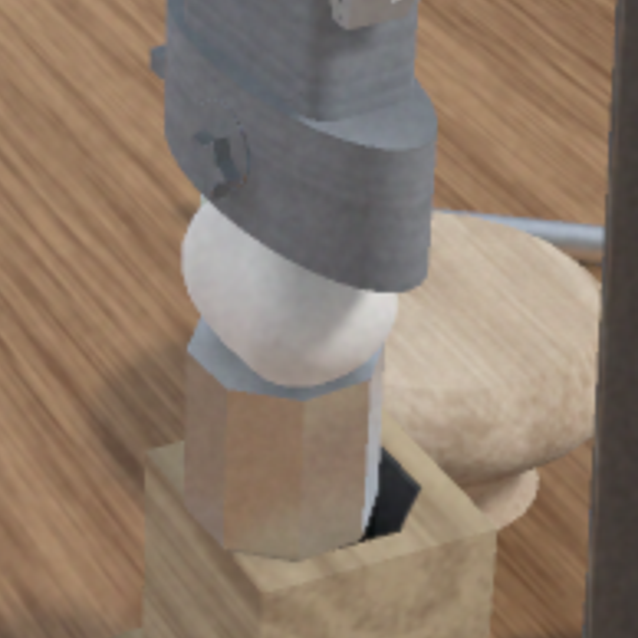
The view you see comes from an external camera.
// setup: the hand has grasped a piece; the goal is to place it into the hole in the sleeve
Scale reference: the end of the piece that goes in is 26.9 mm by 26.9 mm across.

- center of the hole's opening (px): [317, 488]
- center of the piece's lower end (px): [280, 505]
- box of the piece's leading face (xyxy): [191, 453, 369, 560]
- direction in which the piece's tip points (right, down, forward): [0.06, 0.85, 0.52]
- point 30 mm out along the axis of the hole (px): [324, 323]
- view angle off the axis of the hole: 54°
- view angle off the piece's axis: 53°
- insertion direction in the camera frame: [0.06, 0.86, 0.51]
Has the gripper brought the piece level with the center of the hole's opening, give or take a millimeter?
yes
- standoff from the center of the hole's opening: 0.3 mm
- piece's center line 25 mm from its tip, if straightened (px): [285, 367]
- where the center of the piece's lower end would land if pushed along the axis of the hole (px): [280, 507]
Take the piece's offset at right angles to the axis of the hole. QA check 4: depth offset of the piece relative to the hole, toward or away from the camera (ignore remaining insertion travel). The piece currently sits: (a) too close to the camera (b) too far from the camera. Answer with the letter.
a
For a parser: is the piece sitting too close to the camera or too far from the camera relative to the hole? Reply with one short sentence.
It is too close to the camera.
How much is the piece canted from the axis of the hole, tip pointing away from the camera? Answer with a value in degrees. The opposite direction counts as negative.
+1
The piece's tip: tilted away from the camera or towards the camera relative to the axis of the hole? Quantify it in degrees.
1° away
